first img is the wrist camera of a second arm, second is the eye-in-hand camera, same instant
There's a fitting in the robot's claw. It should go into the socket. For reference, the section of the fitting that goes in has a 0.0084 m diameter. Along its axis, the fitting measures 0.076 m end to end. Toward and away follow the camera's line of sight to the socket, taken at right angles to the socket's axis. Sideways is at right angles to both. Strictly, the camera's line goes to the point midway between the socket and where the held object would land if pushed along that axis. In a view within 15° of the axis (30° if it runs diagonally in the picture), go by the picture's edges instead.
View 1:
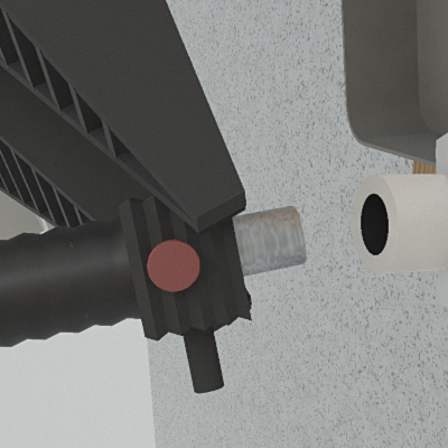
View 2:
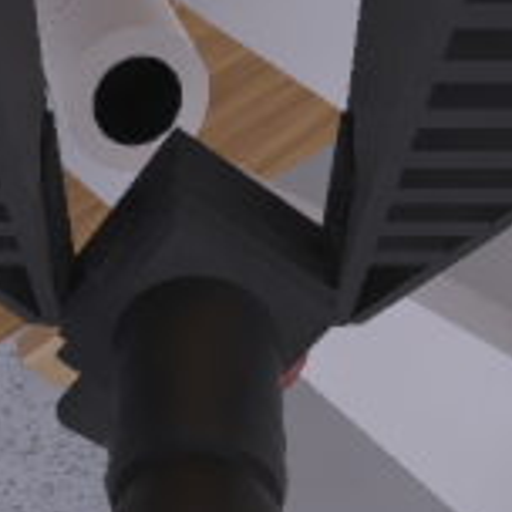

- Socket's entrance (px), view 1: (374, 224)
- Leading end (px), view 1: (299, 234)
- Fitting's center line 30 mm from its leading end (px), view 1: (77, 278)
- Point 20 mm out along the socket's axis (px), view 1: (246, 228)
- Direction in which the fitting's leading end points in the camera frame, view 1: [0.96, -0.19, 0.22]
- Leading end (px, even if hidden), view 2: (195, 196)
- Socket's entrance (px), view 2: (137, 102)
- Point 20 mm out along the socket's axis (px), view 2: (191, 210)
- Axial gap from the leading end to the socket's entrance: 13 mm
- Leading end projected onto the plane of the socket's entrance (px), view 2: (159, 125)
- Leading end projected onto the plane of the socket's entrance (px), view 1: (384, 231)
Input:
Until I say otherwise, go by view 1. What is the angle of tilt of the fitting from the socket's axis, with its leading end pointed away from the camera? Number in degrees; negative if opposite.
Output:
-13
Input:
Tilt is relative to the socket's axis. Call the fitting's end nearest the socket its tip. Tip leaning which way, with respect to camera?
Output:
Toward the camera.
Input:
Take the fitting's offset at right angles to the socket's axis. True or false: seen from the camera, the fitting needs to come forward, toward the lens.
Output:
False
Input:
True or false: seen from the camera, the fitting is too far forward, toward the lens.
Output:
True
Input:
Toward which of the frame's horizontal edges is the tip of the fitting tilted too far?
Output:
Toward the top edge
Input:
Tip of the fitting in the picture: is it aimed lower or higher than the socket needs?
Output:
higher
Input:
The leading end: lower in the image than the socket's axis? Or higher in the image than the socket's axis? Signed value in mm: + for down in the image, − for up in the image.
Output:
1
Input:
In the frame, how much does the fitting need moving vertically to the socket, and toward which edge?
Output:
1 mm, toward the top edge
